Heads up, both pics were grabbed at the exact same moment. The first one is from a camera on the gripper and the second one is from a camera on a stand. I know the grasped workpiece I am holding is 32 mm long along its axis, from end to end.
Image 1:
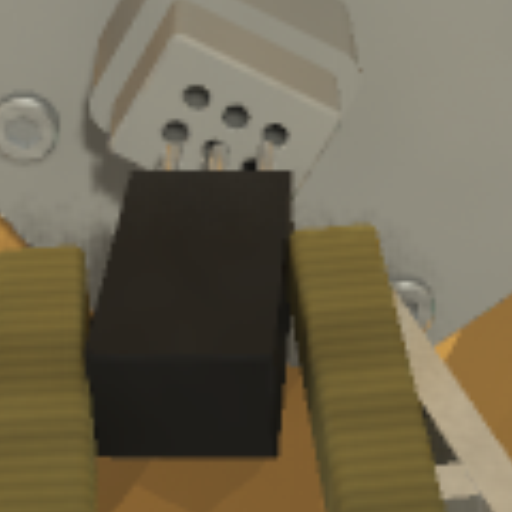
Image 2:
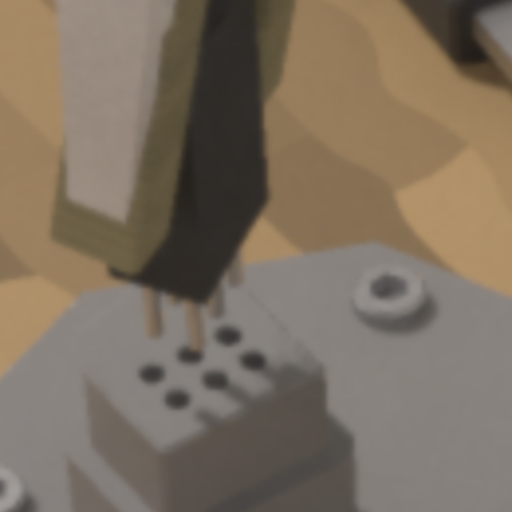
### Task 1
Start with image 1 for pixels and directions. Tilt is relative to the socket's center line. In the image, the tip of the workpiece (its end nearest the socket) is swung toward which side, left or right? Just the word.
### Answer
right
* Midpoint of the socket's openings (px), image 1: (225, 135)
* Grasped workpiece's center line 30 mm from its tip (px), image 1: (184, 394)
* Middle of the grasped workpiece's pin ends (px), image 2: (195, 305)
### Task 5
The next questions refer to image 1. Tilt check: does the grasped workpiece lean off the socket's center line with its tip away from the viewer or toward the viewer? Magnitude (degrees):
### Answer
Toward, 2°
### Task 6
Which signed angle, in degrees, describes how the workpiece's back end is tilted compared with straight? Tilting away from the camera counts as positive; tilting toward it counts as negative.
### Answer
+2°
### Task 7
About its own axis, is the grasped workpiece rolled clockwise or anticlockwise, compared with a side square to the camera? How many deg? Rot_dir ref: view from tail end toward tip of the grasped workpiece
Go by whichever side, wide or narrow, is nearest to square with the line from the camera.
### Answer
Anticlockwise, 11°
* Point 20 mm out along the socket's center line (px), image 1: (226, 256)
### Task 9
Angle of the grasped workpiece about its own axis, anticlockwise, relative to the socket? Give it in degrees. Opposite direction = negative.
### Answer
+31
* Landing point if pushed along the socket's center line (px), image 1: (221, 133)
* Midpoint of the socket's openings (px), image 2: (203, 366)
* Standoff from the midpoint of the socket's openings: 6.6 mm
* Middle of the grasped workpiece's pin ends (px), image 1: (221, 170)
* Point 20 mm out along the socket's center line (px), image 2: (189, 172)
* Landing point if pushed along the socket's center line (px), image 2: (200, 368)
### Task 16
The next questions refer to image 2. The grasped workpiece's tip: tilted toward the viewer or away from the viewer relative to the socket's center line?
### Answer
Away
